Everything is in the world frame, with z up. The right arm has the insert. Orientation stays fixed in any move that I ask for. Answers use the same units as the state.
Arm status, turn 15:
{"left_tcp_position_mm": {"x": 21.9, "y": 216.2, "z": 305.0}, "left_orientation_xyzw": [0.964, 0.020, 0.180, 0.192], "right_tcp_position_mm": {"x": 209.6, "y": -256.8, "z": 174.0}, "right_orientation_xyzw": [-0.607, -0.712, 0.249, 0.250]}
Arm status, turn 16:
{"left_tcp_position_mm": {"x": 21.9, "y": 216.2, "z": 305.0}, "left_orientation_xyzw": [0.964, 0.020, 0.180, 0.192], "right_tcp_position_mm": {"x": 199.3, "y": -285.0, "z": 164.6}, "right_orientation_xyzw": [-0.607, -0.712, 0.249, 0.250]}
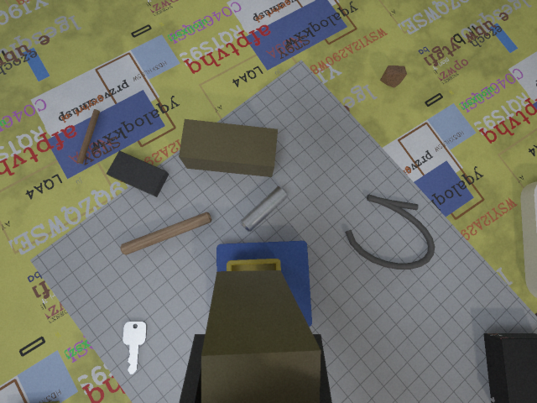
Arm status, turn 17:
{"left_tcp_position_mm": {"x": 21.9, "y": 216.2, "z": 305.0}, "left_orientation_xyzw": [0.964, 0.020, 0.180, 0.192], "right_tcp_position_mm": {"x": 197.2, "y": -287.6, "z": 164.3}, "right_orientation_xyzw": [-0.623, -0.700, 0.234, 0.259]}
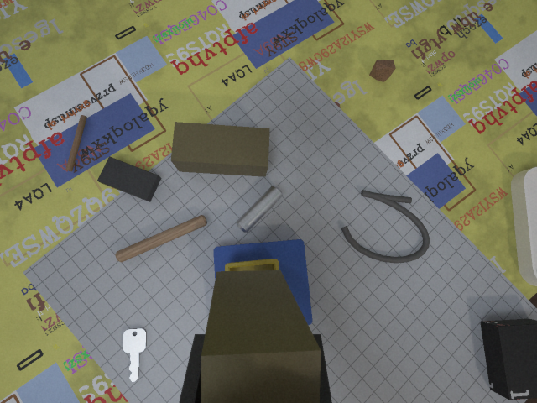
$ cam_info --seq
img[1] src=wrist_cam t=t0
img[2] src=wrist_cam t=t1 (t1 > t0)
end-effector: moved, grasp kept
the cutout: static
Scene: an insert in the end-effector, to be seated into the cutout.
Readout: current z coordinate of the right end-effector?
164.3
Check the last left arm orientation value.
[0.964, 0.020, 0.180, 0.192]
